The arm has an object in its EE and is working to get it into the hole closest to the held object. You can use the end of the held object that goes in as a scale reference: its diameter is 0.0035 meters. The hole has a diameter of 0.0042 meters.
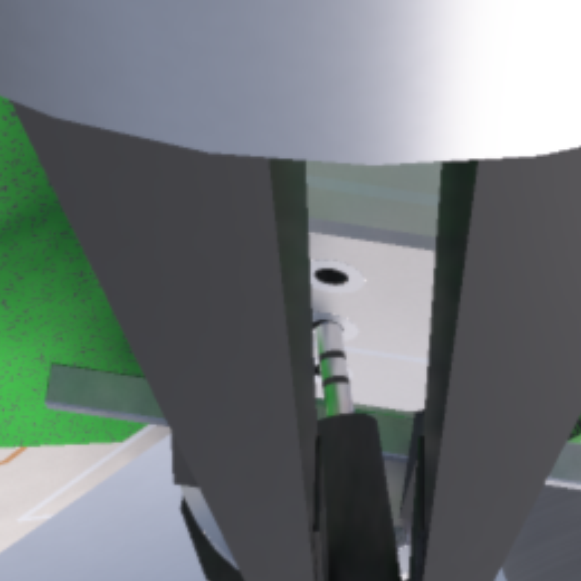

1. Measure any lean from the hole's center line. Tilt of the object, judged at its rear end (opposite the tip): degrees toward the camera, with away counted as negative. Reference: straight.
2°
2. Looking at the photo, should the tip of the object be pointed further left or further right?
It should be pointed further right.
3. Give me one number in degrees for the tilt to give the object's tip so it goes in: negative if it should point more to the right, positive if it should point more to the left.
-16°
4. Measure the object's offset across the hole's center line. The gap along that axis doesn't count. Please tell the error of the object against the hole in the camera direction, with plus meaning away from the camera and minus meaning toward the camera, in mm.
-1.2 mm
